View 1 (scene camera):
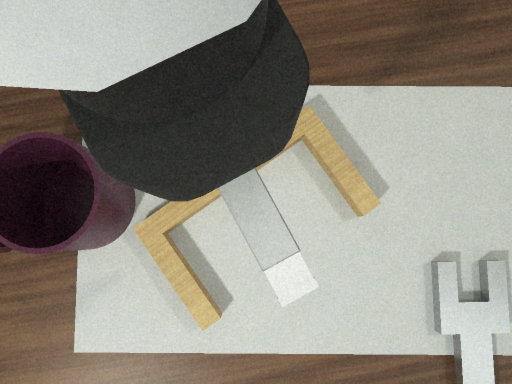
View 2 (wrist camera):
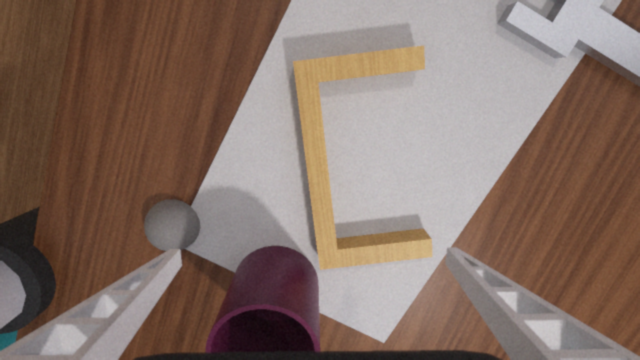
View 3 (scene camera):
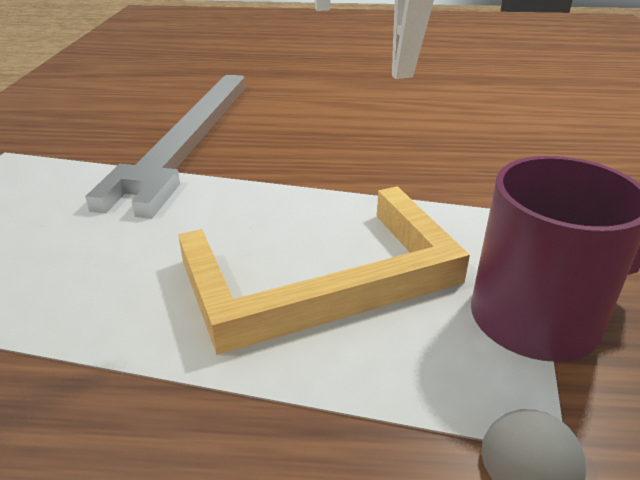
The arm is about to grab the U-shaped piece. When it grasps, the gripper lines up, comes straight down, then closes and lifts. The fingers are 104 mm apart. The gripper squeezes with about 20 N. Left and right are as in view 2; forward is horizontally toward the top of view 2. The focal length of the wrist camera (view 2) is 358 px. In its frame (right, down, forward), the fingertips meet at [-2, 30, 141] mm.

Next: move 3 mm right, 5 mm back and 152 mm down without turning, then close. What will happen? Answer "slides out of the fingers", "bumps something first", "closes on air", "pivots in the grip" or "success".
success
